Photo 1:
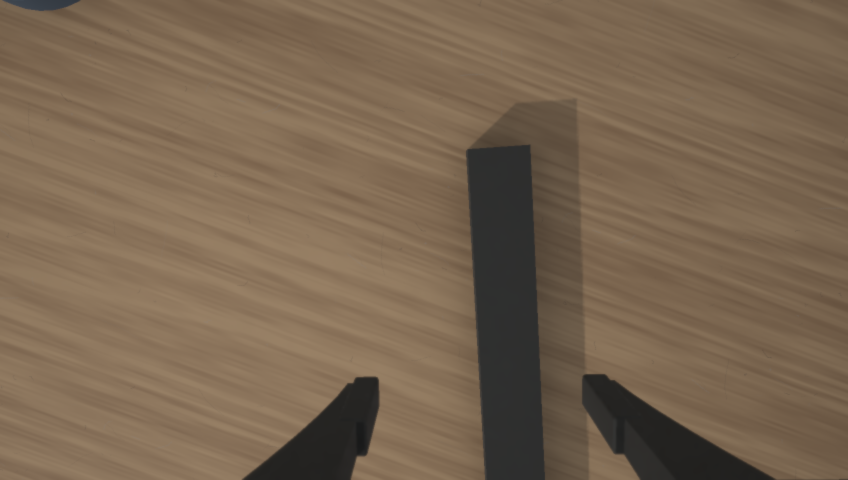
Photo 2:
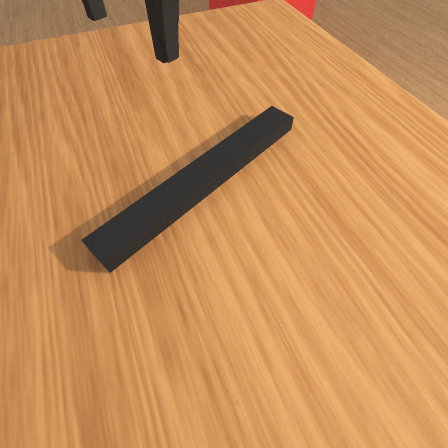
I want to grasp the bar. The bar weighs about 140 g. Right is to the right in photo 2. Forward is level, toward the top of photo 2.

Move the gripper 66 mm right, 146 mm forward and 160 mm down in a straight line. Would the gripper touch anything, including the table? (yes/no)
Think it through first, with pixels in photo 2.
Path of the gripper's tip: (129, 35) to (242, 124)
Height above the table: 170 mm to 10 mm
After 216 mm, a finger hits the bar at (255, 134).
Answer: yes
